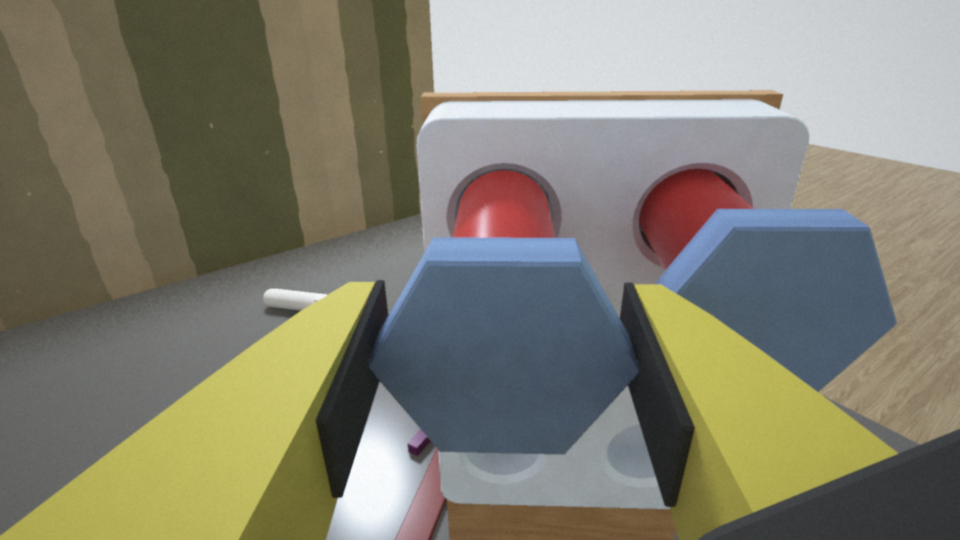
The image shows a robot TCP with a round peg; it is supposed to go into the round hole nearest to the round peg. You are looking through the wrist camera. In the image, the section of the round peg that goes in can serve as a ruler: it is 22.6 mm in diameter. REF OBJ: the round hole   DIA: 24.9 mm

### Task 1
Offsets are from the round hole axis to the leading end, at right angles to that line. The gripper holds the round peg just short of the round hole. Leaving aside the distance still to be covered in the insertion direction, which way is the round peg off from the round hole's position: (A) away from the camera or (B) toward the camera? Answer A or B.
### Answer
B
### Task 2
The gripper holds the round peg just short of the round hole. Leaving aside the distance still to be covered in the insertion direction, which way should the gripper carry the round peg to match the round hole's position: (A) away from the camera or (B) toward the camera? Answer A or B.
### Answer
A
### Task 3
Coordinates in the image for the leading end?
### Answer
(503, 214)
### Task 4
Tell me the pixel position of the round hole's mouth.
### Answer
(503, 219)
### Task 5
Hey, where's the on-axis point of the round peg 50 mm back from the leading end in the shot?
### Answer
(502, 328)
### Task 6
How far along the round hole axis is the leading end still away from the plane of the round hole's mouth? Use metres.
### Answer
0.0002 m
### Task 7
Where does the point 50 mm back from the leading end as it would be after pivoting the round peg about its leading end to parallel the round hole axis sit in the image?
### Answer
(502, 328)
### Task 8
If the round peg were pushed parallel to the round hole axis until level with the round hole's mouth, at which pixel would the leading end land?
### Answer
(503, 214)
